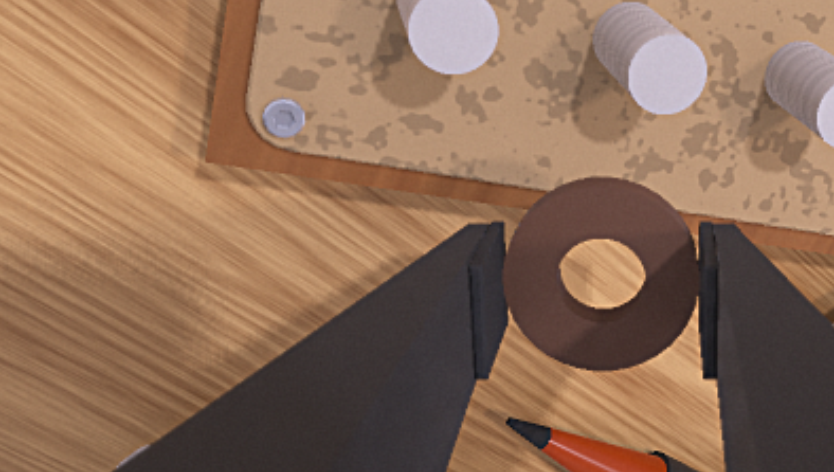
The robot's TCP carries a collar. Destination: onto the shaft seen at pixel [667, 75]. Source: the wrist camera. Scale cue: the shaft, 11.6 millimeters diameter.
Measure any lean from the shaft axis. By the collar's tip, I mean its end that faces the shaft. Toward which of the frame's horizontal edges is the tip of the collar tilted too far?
Toward the bottom edge
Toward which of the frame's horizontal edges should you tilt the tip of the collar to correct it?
Toward the top edge
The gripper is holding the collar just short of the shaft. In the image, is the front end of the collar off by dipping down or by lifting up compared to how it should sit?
down
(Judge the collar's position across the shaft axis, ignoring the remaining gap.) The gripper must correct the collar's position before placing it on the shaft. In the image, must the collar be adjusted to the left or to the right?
To the right
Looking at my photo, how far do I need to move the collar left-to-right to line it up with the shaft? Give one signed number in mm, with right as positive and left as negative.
+12 mm
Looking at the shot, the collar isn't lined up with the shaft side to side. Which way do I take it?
Right
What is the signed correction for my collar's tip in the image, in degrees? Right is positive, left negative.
-17°
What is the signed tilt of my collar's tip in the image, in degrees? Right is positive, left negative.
17°
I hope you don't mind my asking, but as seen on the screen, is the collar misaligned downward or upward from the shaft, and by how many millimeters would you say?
Downward, 26 mm
